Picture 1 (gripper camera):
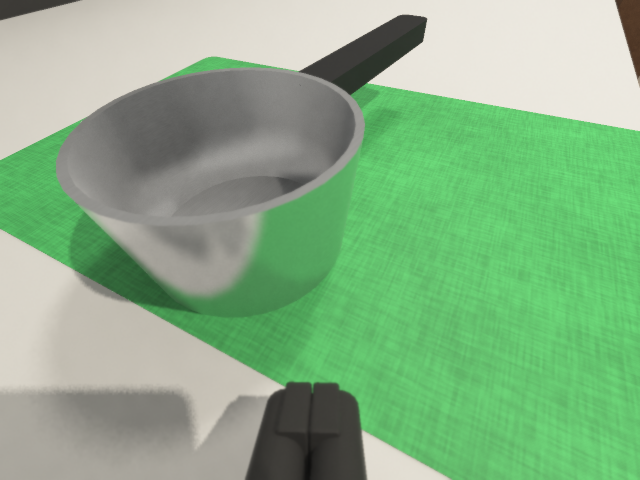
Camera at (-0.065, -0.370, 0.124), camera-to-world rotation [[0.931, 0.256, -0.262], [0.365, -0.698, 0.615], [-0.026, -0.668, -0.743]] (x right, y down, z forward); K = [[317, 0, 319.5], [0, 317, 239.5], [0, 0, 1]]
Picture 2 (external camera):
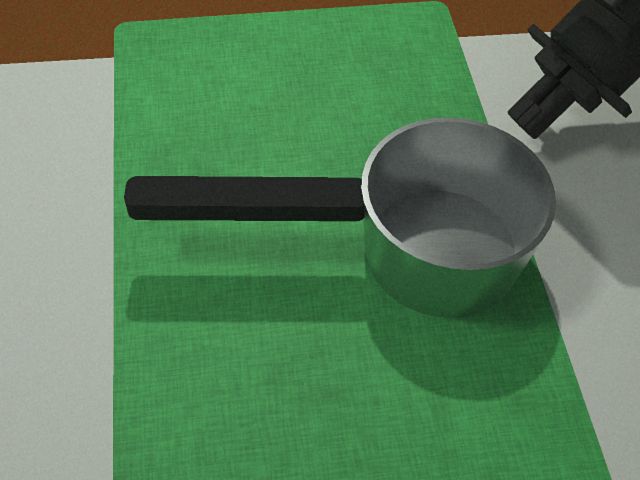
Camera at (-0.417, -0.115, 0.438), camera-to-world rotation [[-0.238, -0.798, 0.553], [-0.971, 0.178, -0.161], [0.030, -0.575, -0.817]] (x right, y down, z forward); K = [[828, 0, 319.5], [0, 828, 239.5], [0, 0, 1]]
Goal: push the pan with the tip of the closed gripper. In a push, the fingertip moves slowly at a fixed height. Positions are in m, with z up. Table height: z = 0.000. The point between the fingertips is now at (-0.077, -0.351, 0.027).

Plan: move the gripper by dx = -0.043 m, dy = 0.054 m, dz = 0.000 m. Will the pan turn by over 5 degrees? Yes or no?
No

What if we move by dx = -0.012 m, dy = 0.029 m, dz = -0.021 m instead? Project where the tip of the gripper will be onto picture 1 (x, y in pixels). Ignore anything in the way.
(313, 342)

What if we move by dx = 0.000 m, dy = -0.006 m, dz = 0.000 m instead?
(304, 442)

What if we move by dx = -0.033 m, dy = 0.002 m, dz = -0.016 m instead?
(228, 387)

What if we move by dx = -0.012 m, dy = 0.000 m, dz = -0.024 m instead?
(283, 423)
